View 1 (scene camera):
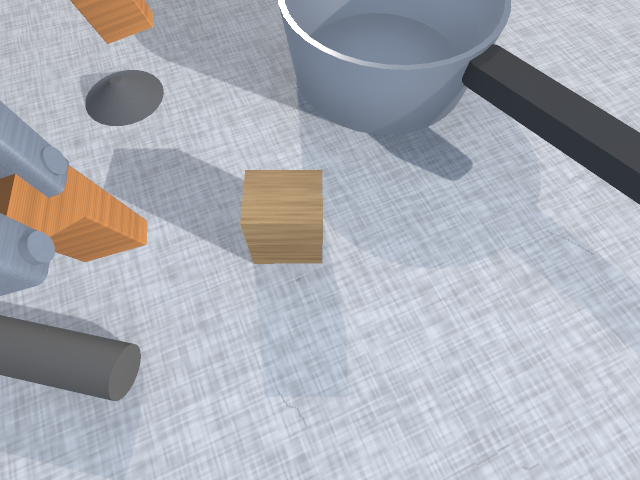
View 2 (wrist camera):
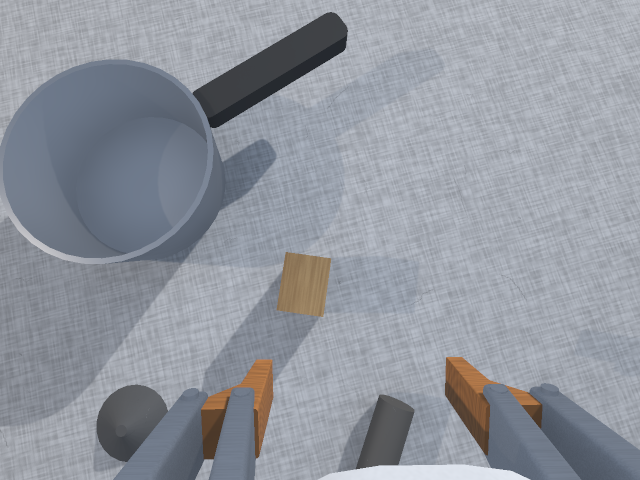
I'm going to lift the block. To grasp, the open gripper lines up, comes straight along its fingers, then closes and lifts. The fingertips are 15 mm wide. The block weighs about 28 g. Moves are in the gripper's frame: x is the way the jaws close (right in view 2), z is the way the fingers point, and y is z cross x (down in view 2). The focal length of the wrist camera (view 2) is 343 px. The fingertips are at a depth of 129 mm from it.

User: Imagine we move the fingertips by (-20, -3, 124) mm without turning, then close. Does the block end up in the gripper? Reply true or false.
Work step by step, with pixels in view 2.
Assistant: Open fingertips: (268, 289) and (356, 287)
Their height above the table: 6 mm
Way in: clear.
The fingers overlap it by 41 mm from their tips.
Width at the pads: 29 mm
Once gripped, the pads press on it head-on.
Weight: about 28 g
Center of mass: (305, 284)
The pads can hold that.
Answer: true
